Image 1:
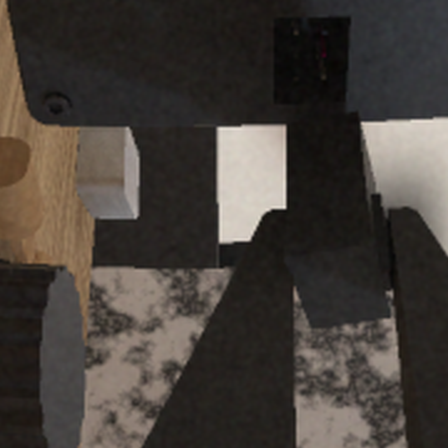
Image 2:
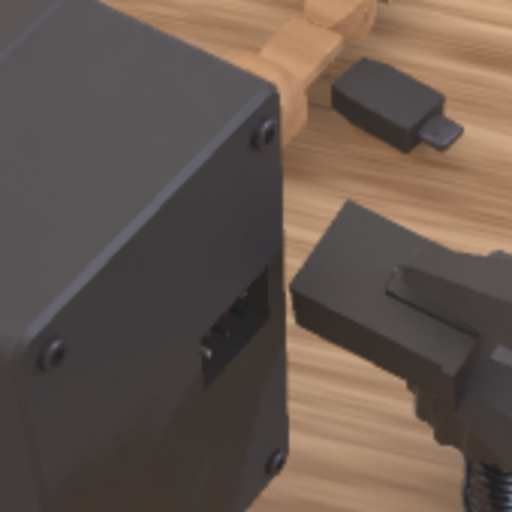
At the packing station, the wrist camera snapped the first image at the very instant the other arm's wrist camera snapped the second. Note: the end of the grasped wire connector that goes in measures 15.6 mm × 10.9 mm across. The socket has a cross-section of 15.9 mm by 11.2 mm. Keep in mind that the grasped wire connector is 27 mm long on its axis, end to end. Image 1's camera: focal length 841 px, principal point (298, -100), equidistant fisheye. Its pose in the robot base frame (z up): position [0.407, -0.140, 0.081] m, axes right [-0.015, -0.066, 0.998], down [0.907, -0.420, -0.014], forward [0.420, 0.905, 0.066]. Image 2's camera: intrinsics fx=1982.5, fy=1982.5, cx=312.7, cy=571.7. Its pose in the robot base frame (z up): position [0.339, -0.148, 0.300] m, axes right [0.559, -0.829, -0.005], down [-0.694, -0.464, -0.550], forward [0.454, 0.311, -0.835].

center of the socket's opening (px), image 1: (310, 61)
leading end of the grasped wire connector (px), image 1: (332, 152)
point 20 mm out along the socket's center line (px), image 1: (323, 151)
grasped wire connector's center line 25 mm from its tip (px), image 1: (340, 280)
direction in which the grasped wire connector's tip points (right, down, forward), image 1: [-0.01, -0.45, 0.89]
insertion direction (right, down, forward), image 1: [-0.07, -0.42, 0.91]
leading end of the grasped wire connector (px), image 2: (320, 261)
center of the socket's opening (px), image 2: (235, 328)
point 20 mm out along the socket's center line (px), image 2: (357, 392)
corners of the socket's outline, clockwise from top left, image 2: (267, 265), (269, 318), (204, 391), (199, 339)
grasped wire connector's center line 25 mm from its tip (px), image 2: (476, 340)
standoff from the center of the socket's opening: 4.5 mm
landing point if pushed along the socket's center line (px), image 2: (293, 248)
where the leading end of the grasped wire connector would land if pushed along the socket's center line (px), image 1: (329, 133)
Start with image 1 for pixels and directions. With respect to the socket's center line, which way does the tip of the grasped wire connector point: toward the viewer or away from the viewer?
toward
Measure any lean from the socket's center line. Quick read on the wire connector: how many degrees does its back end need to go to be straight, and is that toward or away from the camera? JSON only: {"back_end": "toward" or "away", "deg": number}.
{"back_end": "toward", "deg": 2}
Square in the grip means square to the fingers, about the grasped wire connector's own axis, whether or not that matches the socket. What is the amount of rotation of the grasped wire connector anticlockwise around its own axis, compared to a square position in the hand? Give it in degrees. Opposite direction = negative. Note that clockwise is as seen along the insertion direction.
13
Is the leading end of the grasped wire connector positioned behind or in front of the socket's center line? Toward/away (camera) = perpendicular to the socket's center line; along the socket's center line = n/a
behind
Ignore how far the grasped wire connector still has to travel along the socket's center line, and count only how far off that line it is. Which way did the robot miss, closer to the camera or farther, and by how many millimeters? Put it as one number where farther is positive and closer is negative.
+14.6 mm
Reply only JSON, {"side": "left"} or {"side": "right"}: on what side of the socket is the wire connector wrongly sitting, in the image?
{"side": "right"}
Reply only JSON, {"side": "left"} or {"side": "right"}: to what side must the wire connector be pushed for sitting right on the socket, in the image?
{"side": "left"}
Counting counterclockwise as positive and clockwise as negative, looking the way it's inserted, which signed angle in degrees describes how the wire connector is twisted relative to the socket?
13°
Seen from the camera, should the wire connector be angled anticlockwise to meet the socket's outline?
No
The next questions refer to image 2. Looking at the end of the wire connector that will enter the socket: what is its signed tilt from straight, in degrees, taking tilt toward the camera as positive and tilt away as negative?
4°
